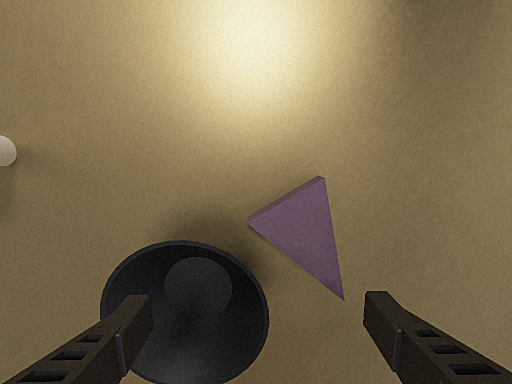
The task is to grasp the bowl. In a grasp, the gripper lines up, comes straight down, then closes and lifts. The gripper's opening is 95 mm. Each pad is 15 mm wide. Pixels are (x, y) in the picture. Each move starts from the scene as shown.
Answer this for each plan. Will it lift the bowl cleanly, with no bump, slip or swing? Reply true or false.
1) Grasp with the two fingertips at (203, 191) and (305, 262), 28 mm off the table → false
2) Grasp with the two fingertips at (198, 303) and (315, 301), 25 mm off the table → false
